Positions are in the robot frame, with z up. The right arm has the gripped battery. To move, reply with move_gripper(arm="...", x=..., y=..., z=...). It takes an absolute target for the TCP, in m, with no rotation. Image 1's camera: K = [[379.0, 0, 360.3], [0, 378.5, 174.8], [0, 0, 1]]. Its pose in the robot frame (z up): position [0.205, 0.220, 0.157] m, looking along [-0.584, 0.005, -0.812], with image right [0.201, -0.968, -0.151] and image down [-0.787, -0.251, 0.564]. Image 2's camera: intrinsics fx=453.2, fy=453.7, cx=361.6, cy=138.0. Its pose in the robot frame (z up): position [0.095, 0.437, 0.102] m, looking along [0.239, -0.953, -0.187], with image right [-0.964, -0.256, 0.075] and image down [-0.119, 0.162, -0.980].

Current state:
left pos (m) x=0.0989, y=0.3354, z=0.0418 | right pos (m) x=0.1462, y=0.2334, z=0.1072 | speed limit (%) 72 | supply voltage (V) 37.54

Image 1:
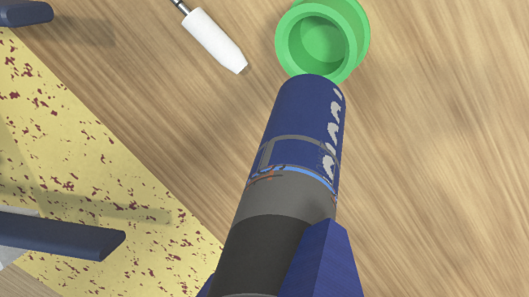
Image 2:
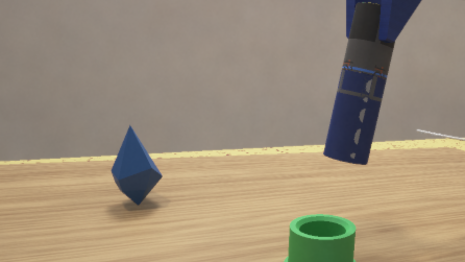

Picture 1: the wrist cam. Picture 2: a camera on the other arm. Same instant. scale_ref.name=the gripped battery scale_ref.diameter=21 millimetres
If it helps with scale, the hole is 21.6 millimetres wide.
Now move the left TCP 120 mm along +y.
move_gripper(arm="left", x=0.0989, y=0.4554, z=0.0418)
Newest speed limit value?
72%
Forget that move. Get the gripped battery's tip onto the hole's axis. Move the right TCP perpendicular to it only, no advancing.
move_gripper(arm="right", x=0.1525, y=0.2410, z=0.1072)
